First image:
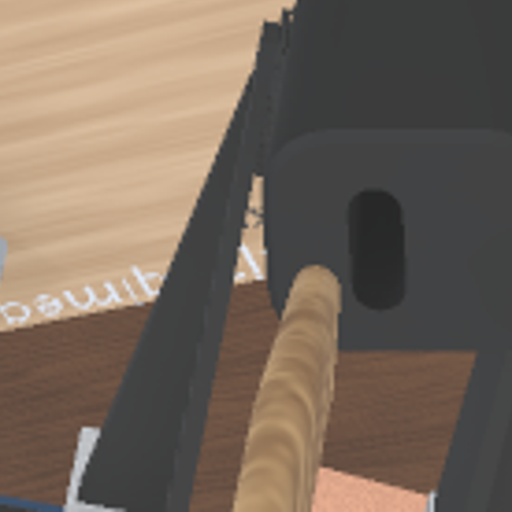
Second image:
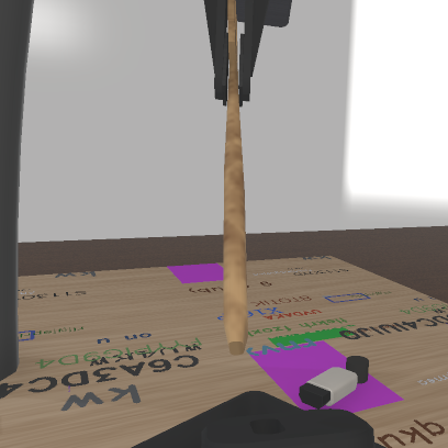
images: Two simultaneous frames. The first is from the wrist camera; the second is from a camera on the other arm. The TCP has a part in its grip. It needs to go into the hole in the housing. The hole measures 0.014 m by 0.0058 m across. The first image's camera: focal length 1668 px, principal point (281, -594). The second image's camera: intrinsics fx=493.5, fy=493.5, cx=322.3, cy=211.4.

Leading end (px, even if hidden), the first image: (315, 328)
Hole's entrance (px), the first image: (377, 250)
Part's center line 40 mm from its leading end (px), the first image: (281, 465)
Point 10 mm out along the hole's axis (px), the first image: (373, 313)
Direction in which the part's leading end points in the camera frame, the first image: [0.08, 0.28, 0.96]
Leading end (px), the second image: (236, 348)
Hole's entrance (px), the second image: (266, 426)
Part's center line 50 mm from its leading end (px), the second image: (234, 157)
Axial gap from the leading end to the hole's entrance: 15 mm
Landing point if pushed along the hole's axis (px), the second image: (237, 427)
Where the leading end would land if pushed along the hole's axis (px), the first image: (325, 235)

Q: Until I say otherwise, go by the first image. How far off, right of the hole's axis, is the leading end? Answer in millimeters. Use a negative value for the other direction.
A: -6

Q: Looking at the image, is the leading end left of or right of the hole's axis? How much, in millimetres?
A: Left, 6 mm

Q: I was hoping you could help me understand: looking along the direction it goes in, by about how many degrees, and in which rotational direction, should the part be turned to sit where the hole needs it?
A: 7° counterclockwise

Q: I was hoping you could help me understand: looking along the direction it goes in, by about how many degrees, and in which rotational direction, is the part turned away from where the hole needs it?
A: 7° clockwise

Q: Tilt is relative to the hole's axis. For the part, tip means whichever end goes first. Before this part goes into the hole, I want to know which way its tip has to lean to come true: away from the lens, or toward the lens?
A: Toward the lens

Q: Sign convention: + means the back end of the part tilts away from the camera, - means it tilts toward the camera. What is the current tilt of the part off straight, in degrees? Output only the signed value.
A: -24

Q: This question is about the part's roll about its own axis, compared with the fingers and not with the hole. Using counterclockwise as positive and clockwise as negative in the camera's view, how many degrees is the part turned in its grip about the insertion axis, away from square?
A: -3°

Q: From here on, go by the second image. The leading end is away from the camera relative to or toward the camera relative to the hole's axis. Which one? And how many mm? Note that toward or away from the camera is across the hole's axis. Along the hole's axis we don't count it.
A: Away, 1 mm
